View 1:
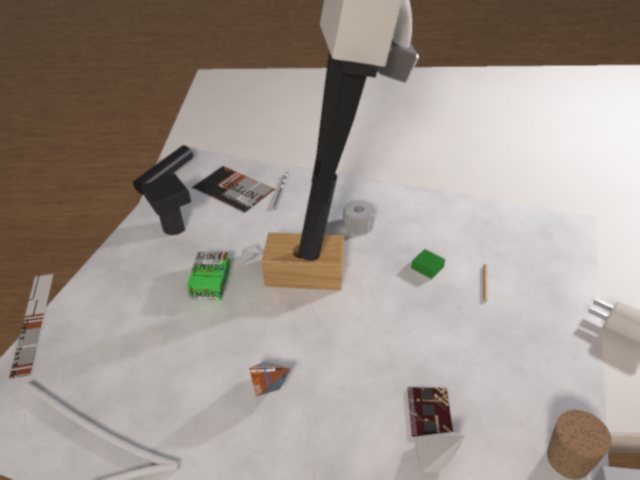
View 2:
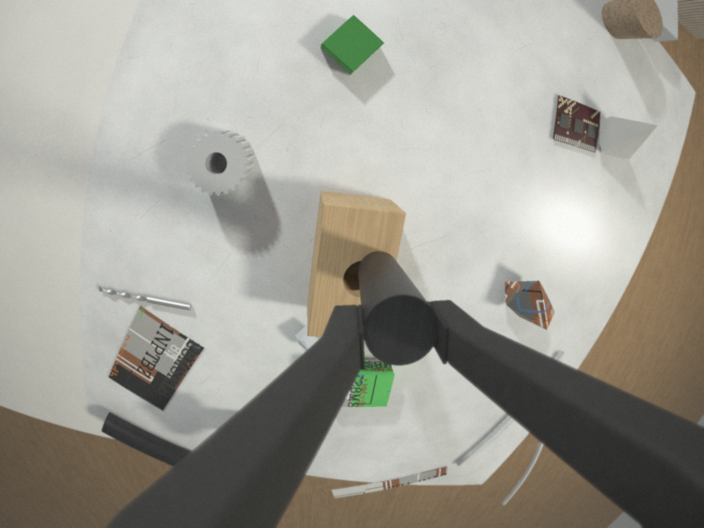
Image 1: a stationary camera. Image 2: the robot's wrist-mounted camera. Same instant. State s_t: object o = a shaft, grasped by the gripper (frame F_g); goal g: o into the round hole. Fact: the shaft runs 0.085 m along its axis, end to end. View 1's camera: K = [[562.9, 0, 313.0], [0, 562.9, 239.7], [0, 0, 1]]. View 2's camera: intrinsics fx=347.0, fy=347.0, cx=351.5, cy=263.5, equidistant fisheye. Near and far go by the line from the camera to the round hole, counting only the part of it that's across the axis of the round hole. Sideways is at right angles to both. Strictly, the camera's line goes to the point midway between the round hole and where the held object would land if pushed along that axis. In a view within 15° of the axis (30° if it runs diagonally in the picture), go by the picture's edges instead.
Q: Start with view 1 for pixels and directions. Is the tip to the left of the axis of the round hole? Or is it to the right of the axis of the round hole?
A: right
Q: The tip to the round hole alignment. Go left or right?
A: left
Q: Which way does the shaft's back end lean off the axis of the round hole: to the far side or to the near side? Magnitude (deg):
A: far side, 7°
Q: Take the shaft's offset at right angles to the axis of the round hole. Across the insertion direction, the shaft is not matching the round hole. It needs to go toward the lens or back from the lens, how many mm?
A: Back from the lens, 7.4 mm.
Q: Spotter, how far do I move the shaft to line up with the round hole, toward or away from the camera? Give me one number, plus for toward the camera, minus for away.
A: -7.4 mm
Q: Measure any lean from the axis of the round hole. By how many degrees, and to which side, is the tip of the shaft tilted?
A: 12° to the left
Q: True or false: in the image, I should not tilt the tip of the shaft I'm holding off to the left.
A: True
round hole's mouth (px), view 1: [303, 251]
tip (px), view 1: [308, 254]
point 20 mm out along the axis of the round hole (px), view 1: [302, 235]
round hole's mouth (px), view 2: [363, 279]
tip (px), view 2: [378, 271]
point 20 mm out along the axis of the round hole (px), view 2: [369, 296]
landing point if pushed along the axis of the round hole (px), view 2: [377, 269]
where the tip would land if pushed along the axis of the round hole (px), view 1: [309, 256]
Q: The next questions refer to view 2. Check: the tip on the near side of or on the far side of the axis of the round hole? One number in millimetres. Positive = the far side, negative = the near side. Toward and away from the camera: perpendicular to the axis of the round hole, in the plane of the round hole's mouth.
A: -2.0
